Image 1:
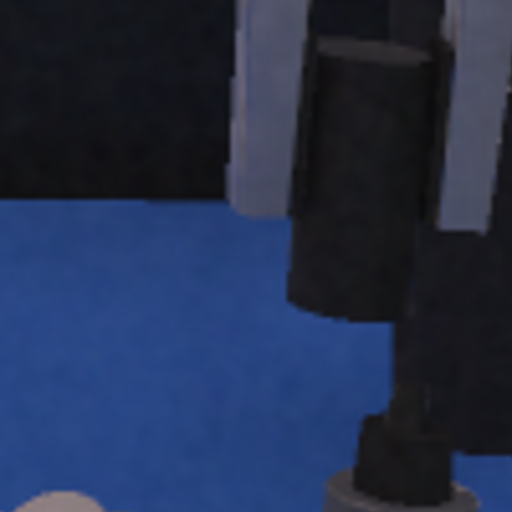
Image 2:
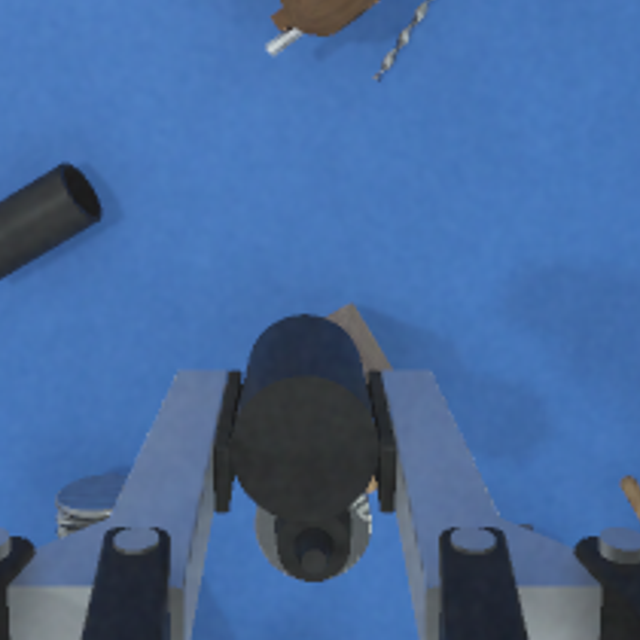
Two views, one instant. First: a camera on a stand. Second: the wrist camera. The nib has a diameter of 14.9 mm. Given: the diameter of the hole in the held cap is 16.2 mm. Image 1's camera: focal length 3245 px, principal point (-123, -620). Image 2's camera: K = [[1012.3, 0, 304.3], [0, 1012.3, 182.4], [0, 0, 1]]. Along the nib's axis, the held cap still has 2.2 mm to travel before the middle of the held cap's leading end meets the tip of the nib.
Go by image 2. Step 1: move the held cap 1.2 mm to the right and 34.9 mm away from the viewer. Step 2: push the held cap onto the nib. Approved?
Yes. It's already straight, so go ahead.
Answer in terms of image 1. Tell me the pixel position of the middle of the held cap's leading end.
(348, 306)
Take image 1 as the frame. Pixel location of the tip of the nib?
(411, 384)
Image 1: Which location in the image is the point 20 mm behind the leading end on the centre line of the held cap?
(358, 179)
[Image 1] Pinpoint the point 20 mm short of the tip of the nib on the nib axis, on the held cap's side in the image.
(421, 248)
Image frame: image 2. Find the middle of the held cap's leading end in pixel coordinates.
(304, 370)
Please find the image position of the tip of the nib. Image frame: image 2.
(314, 561)
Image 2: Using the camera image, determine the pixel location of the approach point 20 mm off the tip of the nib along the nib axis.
(315, 618)
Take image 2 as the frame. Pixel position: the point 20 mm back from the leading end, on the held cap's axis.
(304, 404)
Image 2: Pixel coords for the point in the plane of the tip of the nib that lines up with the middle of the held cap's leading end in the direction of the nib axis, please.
(304, 367)
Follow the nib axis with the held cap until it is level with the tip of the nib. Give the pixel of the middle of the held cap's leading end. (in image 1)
(347, 320)
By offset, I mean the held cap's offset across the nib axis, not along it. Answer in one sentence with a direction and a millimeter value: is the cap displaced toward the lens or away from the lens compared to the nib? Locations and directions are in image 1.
It is displaced 33.4 mm away from the lens.
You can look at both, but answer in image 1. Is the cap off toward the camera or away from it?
away
